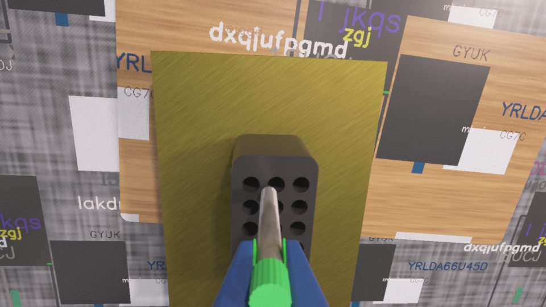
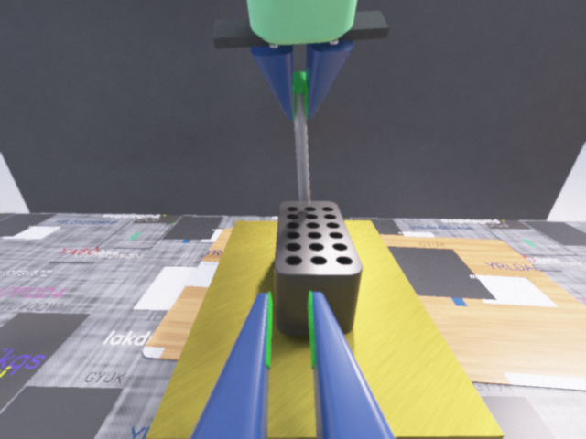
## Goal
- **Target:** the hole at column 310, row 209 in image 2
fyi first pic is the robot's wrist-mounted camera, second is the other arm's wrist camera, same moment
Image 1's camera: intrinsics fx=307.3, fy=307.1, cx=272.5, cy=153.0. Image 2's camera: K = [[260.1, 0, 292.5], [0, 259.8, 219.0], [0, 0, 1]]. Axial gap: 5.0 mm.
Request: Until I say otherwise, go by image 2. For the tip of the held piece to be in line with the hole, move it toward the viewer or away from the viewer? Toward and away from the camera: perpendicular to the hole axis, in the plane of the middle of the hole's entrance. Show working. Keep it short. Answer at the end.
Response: Image 2: leading end at [304, 205], hole at [310, 209]
Image 1: leading end at [268, 193], hole at [276, 184]
Let g be the gap along the axis, d the offset away from image 2's camera, and s the offset to the right in image 2
s ≈ -4.7 mm
In image 2 it looks 2.9 mm out along the axis: 0.91 g + 0.4 d = 2.9
In image 1 it looks 4.2 mm out along the axis: 0.42 g - 0.85 d + 0.3 s = 4.2
Solving: g = 5.0 mm, d = -4.1 mm
Answer: Away

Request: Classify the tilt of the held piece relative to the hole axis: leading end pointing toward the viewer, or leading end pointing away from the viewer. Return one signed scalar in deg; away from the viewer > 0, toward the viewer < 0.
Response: -8

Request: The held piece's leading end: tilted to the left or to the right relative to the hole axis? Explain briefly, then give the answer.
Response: Leading end at [304, 205]
50 mm back along its center line: [301, 148]
If it were straight, that would be at [306, 149]
The difference has a component of 5.3 px to the left
At about 1.21 px/mm, that's 5.3 / 1.21 = 4.4 mm
Its rear end leans asin(4.4 / 50) = 5° that way, so its leading end points to the right
Answer: Right

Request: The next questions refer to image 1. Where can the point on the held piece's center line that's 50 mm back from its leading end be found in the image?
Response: [269, 225]

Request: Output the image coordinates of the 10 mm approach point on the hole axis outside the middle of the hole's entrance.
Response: [277, 191]

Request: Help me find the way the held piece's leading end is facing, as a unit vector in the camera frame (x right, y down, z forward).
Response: [-0.02, -0.17, 0.99]

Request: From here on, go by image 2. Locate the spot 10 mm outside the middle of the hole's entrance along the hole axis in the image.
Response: [310, 199]

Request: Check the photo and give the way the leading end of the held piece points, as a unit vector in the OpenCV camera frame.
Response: [0.07, 0.95, 0.31]

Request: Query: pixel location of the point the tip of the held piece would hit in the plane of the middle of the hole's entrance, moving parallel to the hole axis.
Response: [304, 210]

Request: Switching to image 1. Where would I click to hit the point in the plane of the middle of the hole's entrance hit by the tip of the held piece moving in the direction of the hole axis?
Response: [268, 190]
